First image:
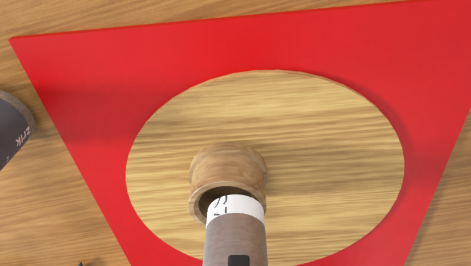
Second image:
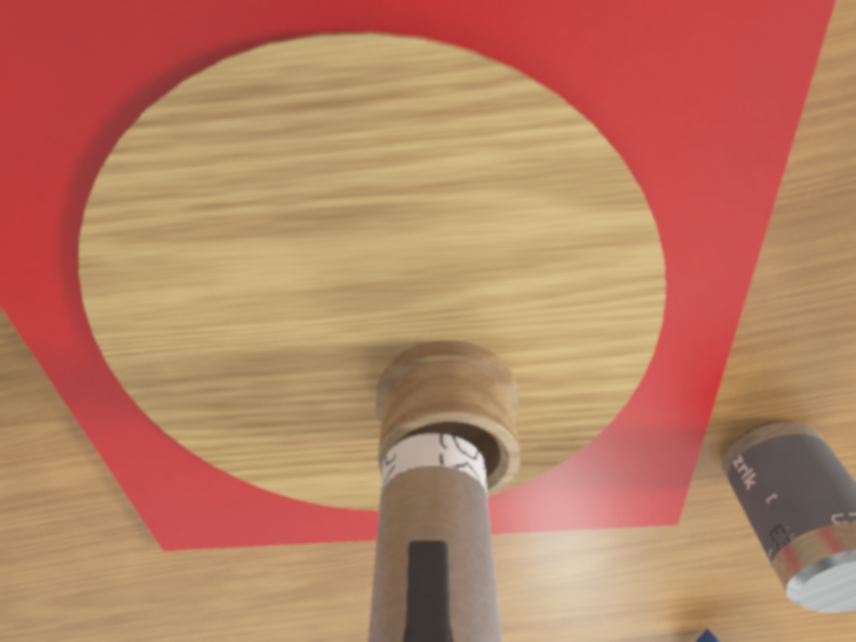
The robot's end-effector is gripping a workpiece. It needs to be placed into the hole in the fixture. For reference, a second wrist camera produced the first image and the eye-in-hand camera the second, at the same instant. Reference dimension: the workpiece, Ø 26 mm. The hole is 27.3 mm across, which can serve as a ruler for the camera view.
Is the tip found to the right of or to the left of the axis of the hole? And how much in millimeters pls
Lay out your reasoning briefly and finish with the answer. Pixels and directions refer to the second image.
Tip at (433, 468), hole at (449, 463)
Gap along the axis ≈ 1.6 mm
Pushed straight in, it lands at (433, 463)
Its miss has a component of 15.7 px left
Scale that way ≈ 3.86 px/mm
Offset = 15.7 / 3.86 = 4.1 mm
So: Left, 4.1 mm

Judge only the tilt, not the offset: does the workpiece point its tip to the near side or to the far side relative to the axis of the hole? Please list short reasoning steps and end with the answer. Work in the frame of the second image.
If it were straight, the workpiece would be seen about 51° from end-on
It's seen about 50° from end-on
Its tail end leans 51 - 50 = 1° to the near side, so its tip points to the far side
So: Far side
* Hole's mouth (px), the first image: (227, 209)
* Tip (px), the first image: (235, 212)
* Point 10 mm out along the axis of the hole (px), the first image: (226, 227)
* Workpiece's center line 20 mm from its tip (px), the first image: (235, 251)
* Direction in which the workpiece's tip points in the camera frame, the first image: [0.00, -0.62, 0.78]
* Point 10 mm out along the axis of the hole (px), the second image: (450, 495)
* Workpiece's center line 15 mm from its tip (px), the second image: (433, 518)
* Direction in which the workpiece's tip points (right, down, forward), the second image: [0.00, -0.58, 0.82]
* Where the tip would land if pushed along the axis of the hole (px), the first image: (235, 209)
